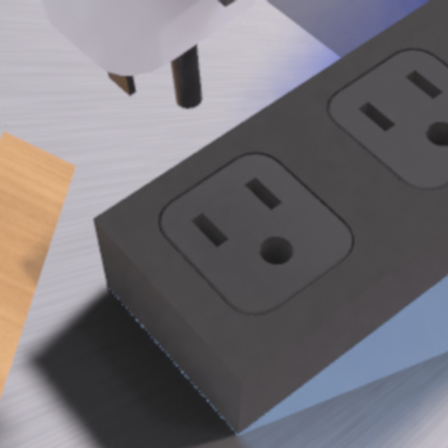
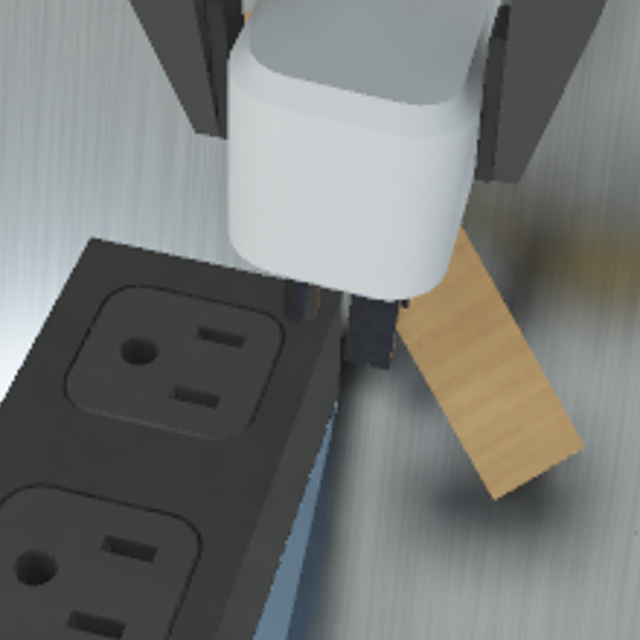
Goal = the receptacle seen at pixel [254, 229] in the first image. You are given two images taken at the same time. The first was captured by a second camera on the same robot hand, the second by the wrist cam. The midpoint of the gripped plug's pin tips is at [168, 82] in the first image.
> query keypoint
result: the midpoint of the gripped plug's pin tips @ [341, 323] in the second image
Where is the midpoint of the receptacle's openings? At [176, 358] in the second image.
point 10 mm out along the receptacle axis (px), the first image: [257, 195]
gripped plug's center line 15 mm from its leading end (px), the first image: [158, 15]
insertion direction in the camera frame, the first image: [0.05, 0.46, 0.88]
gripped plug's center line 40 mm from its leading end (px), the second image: [372, 38]
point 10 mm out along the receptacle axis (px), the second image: [169, 309]
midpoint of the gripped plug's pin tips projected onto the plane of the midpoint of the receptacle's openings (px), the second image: [338, 400]
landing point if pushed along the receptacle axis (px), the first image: [171, 140]

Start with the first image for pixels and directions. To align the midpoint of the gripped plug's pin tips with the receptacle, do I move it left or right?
right

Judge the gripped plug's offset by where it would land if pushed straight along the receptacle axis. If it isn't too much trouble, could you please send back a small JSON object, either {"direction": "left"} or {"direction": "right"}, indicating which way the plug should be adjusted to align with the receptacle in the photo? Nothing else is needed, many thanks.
{"direction": "right"}

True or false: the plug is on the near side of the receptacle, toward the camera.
False

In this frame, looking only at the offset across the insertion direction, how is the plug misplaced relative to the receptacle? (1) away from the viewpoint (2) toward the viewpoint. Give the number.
1

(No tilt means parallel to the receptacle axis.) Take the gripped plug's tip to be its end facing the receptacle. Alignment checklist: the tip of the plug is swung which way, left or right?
right

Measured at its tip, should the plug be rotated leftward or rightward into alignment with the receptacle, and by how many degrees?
Leftward, 4°
